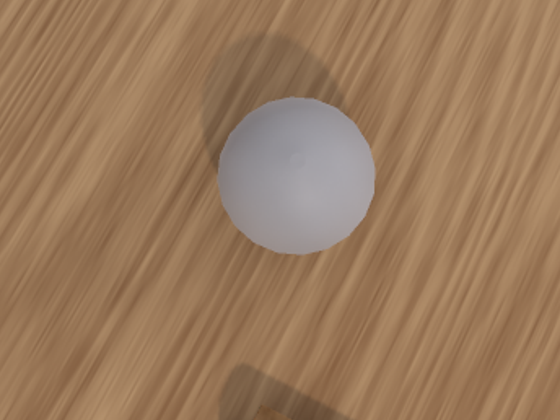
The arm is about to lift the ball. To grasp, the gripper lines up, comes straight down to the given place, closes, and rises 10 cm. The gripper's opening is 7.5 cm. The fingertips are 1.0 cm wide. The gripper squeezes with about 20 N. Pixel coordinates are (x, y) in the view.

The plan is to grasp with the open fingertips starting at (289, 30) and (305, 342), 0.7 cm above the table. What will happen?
It's held firmly, and lifts cleanly.
